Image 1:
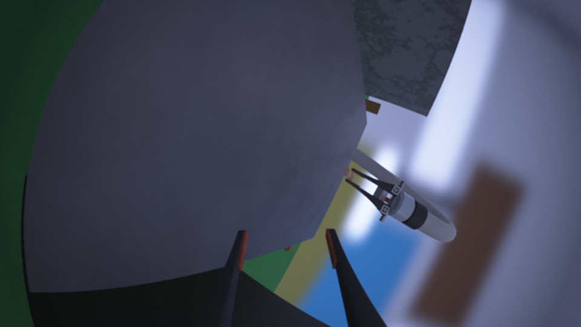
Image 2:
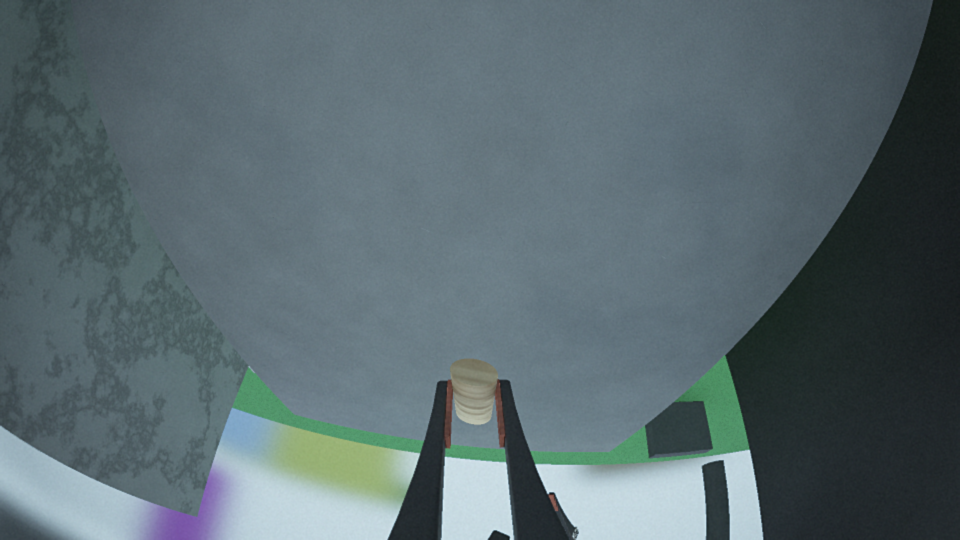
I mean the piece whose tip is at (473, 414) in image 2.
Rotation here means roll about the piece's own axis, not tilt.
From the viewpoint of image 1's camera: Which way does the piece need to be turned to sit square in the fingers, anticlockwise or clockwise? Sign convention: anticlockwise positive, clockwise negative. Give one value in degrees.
-13

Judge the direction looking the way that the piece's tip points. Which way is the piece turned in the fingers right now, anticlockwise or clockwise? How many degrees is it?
13° clockwise

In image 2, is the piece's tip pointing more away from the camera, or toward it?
away
